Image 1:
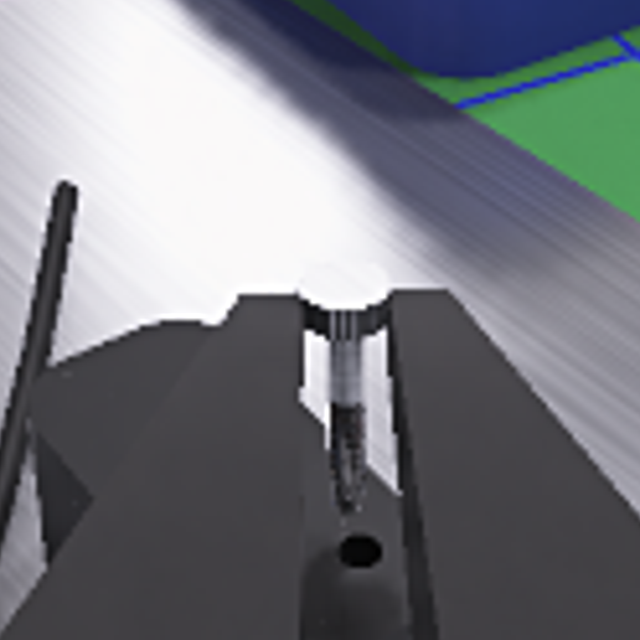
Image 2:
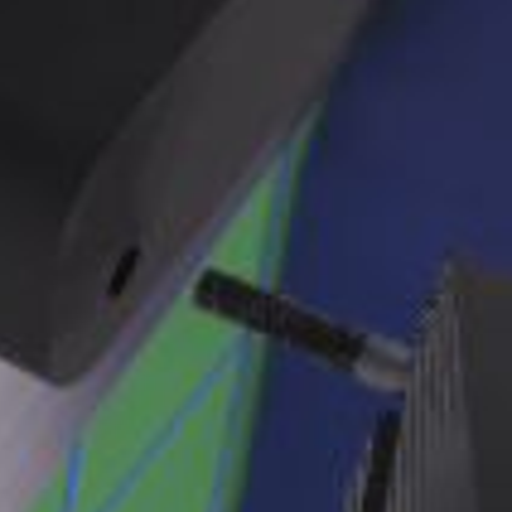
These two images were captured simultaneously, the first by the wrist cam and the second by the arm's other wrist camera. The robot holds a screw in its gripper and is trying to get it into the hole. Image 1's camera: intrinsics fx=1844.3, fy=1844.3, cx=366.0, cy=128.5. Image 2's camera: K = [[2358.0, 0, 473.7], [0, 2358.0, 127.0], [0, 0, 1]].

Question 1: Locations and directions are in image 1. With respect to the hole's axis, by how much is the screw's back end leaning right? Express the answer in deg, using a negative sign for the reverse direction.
-1
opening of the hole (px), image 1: [360, 551]
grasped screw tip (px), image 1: [347, 502]
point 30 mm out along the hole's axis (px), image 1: [363, 342]
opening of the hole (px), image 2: [123, 272]
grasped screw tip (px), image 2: [200, 284]
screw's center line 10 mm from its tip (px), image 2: [311, 332]
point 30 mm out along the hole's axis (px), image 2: [450, 432]
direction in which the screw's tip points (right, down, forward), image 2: [-0.92, -0.38, 0.11]
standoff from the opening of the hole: 6.0 mm
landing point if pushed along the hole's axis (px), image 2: [136, 253]
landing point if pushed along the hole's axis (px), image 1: [347, 541]
